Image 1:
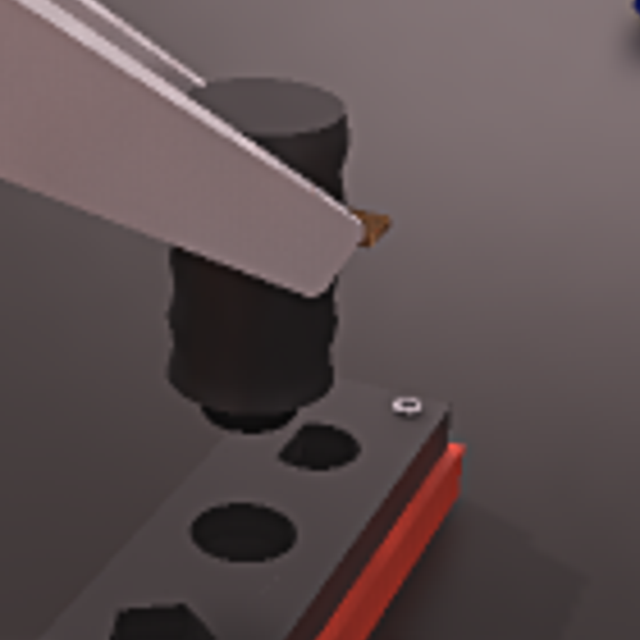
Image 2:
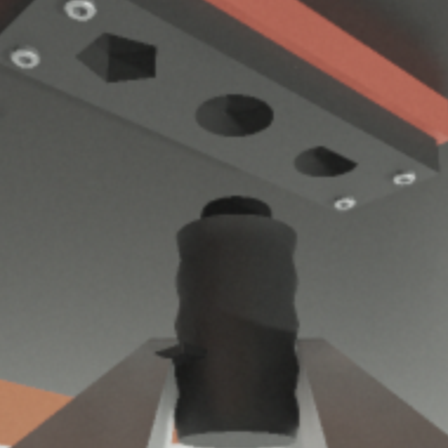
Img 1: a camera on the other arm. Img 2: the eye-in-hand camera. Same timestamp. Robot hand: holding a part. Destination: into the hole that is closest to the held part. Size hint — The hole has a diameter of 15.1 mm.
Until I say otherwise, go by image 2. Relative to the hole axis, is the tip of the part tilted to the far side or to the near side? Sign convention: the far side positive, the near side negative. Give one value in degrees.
0
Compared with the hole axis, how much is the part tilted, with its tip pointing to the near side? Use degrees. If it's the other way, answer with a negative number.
0
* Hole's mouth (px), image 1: x=243, y=532
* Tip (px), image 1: x=248, y=410
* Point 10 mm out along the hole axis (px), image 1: x=246, y=471
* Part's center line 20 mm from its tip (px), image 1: x=254, y=275
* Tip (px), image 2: x=236, y=211
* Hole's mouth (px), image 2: x=234, y=116
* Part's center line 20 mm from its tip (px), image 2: x=236, y=314
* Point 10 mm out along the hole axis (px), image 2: x=234, y=164
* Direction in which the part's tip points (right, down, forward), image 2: [0.00, -0.97, 0.23]
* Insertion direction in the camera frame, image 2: [0.00, -0.97, 0.23]
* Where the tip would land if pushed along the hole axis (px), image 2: x=236, y=116
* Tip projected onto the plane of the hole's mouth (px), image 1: x=243, y=530
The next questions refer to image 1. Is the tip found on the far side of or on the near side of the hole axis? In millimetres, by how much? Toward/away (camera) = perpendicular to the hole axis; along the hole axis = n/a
0 mm
